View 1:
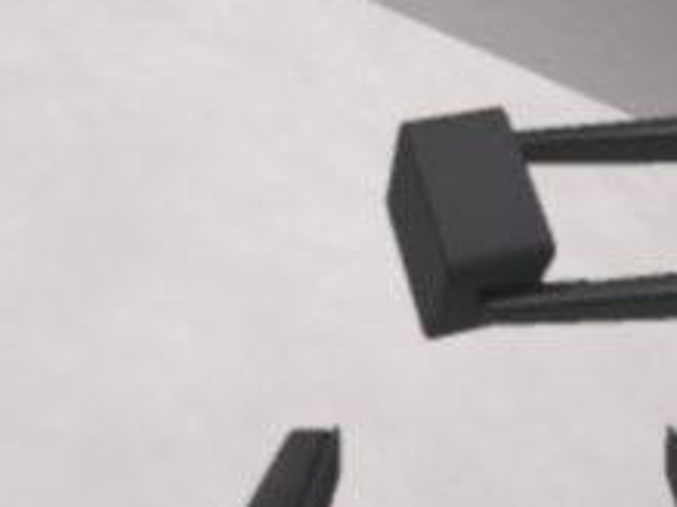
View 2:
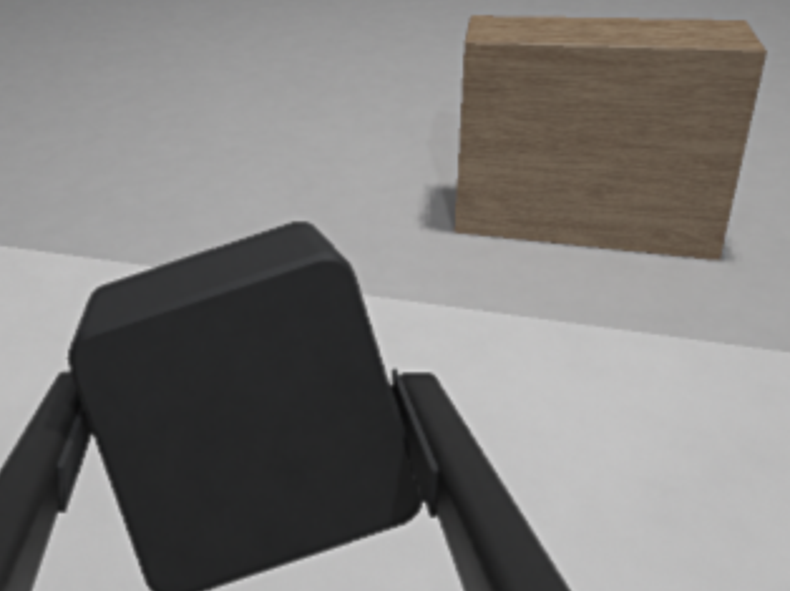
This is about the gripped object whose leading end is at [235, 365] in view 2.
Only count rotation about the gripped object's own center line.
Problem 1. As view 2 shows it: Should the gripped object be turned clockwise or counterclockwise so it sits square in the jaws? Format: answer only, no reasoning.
clockwise
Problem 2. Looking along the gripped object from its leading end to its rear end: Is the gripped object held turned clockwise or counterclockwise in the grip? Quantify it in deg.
clockwise, 17 degrees
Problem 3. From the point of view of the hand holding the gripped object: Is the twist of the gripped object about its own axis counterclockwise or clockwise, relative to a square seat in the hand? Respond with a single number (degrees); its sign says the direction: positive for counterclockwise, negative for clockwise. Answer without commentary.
17
